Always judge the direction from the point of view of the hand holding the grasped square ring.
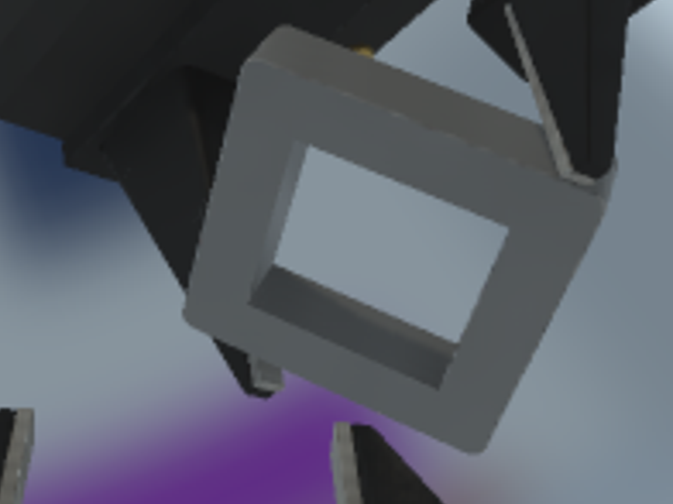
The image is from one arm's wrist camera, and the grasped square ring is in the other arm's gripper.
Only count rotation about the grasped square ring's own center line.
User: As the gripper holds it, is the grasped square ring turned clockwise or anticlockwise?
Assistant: clockwise
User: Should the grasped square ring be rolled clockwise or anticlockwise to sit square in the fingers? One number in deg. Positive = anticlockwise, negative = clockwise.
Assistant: 27.2
